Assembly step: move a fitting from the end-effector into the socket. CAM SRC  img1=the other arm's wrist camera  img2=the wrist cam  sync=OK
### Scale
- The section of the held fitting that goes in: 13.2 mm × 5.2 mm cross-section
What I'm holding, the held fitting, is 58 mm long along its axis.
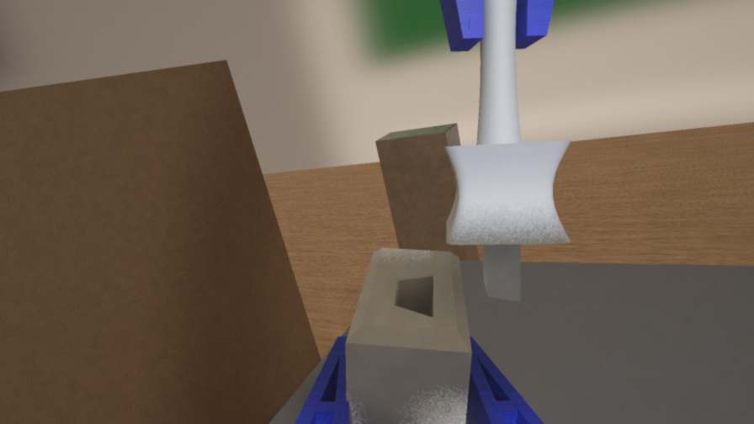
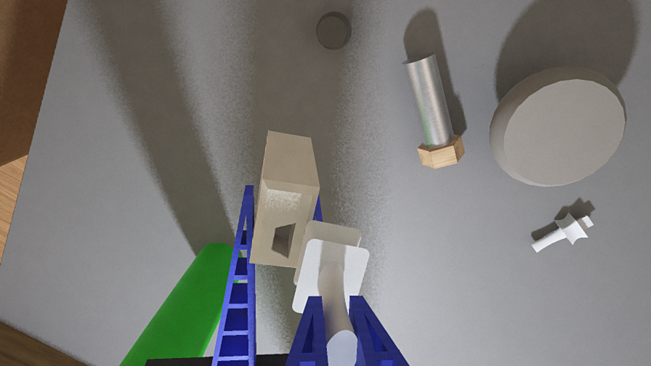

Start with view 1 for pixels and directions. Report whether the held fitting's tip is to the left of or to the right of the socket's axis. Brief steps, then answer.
Leading end at (499, 289), socket at (415, 292)
Gap along the axis ≈ 1.1 mm
Pushed straight in, it lands at (499, 294)
Its miss has a component of 84.2 px right
Scale that way ≈ 5.53 px/mm
Offset = 84.2 / 5.53 = 15.2 mm
Answer: Right
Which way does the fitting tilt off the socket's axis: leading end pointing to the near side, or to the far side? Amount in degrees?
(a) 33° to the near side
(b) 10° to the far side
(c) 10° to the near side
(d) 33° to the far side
c
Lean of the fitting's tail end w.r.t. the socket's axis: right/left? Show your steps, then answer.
Leading end at (499, 289)
30 mm back along its center line: (498, 123)
If it were straight, that would be at (518, 124)
The difference has a component of 17.4 px left
At about 6.19 px/mm, that's 17.4 / 6.19 = 2.8 mm
Its tail end leans asin(2.8 / 30) = 5° that way, so its leading end points right
Answer: Left
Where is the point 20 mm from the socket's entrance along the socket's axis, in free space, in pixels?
(419, 188)
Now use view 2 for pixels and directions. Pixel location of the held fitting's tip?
(325, 244)
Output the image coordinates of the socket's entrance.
(282, 240)
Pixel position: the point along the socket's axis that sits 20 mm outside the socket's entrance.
(282, 276)
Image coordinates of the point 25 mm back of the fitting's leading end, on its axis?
(329, 278)
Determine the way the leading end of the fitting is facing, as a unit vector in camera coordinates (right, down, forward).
[-0.06, -0.26, 0.96]
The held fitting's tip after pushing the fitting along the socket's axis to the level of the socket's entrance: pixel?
(325, 242)
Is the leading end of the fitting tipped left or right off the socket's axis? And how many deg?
Right, 2°
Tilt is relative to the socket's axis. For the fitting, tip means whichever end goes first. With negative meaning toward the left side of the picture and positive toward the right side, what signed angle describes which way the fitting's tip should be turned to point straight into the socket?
-2°
